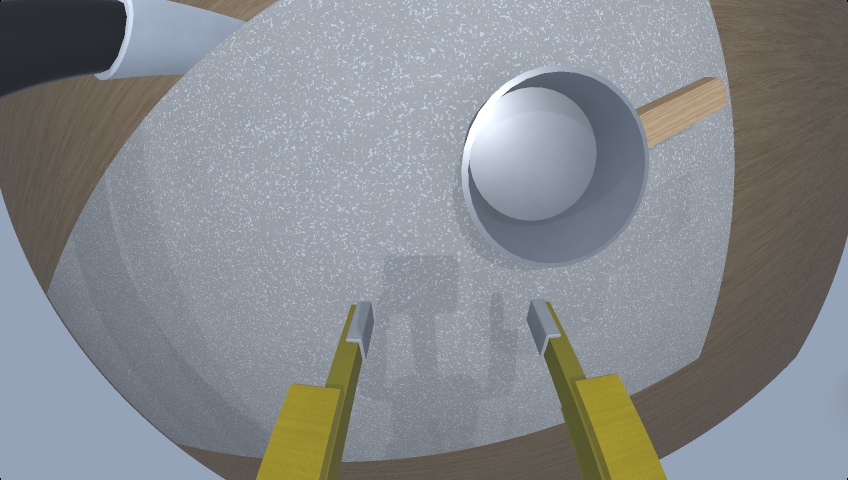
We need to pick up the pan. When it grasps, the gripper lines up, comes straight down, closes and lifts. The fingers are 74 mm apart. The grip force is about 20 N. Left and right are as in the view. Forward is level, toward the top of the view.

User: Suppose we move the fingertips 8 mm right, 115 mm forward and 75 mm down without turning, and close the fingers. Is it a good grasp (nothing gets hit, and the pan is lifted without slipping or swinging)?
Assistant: No.
